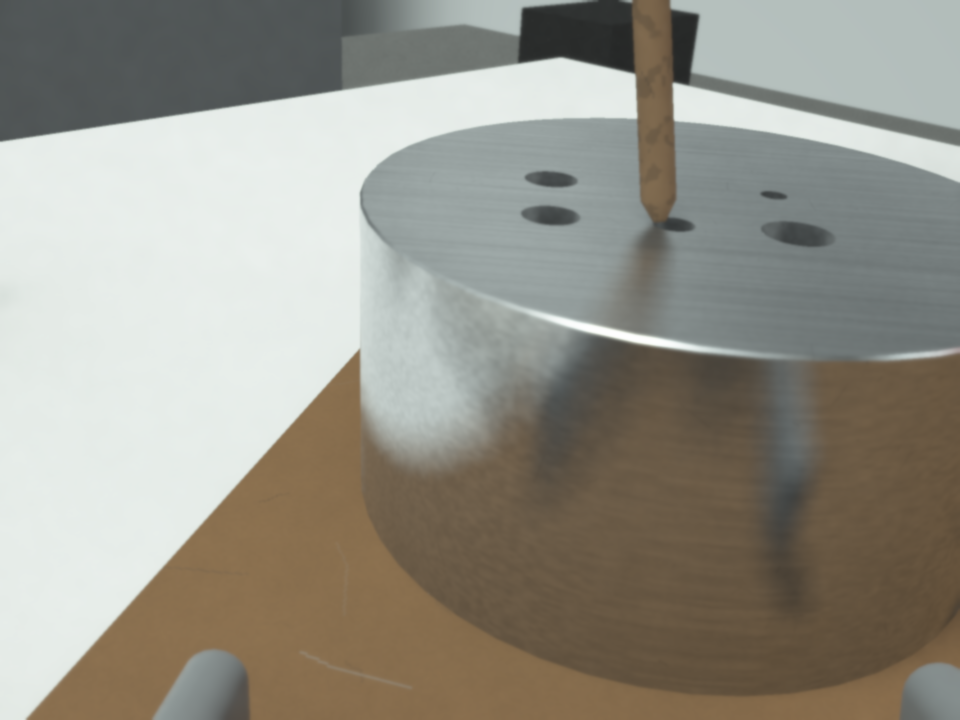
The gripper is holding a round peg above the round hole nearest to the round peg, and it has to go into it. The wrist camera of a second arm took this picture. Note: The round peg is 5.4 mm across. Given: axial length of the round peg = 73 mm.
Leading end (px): (659, 221)
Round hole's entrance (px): (673, 224)
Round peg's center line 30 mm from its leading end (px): (651, 13)
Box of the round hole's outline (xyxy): [652, 217, 695, 231]
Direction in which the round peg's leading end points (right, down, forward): [0.09, 0.96, 0.27]
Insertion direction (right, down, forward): [-0.05, 0.88, 0.46]

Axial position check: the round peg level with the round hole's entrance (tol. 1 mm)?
Yes
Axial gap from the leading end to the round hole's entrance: 0 mm
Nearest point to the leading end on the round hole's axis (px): (674, 221)
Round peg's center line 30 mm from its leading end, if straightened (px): (689, 14)
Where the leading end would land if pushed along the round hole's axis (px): (658, 223)

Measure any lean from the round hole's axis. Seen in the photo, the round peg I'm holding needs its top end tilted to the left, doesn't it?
No

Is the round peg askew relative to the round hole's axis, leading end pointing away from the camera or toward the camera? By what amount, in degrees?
Toward, 10°

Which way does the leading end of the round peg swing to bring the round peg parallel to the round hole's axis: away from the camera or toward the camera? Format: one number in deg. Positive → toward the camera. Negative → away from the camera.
-10
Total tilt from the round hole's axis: 14°
